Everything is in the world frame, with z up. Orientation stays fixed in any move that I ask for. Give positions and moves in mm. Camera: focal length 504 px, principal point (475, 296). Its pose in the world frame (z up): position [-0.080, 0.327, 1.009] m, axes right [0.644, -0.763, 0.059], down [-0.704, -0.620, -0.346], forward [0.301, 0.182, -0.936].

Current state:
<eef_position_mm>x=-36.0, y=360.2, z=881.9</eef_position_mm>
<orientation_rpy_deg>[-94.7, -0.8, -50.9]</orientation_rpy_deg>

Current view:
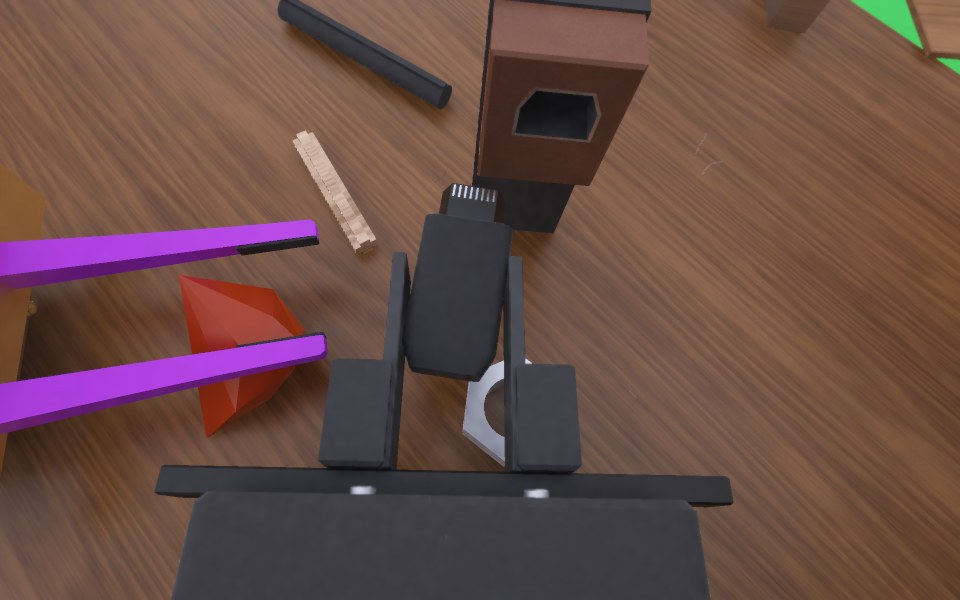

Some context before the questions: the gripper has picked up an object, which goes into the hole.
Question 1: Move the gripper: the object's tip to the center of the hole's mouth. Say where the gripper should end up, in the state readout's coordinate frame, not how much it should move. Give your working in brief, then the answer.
Now at x=-36.0, y=360.2, z=881.9
Move by x=18.3, y=-9.3, z=26.2
x: -36.0 + 18.3 = -17.7
y: 360.2 - 9.3 = 350.9
z: 881.9 + 26.2 = 908.1
So: x=-17.7, y=350.9, z=908.1
